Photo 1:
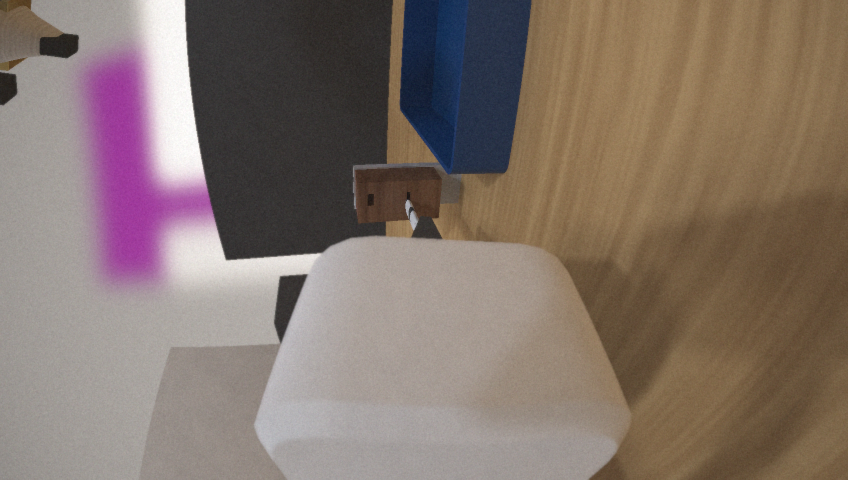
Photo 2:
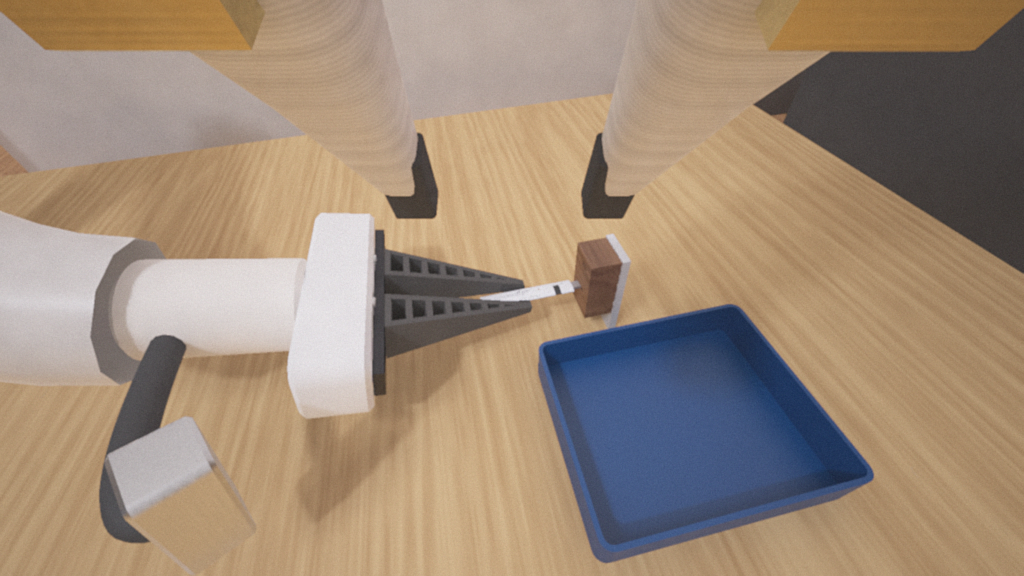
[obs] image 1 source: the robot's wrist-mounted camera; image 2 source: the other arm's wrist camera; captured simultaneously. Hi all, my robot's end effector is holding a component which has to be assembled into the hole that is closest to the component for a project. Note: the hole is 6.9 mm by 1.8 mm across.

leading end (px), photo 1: [407, 204]
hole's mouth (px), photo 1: [408, 197]
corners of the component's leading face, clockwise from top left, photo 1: [405, 199], [408, 198], [409, 209], [407, 209]
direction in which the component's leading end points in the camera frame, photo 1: [-0.23, -0.54, 0.81]
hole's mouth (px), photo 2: [581, 288]
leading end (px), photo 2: [579, 284]
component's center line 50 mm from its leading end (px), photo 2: [505, 298]
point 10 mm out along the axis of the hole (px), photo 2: [566, 291]
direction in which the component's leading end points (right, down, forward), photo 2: [0.97, -0.19, 0.12]
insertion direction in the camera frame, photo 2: [0.97, -0.19, 0.12]
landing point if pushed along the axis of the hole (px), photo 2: [579, 284]
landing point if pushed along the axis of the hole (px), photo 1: [407, 204]

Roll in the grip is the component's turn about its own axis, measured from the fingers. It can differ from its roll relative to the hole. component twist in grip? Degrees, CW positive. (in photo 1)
-11°

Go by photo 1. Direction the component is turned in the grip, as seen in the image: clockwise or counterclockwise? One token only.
counterclockwise

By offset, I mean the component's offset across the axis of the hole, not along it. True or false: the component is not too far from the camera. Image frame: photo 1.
False

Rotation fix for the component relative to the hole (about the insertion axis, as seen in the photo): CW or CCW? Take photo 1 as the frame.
CW

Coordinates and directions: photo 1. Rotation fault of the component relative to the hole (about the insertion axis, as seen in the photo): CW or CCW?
CCW

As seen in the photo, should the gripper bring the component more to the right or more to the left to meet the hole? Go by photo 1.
It should bring it more to the right.

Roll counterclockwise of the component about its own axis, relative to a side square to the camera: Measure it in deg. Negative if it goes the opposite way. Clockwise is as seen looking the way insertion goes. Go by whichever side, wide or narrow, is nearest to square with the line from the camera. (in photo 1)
-11
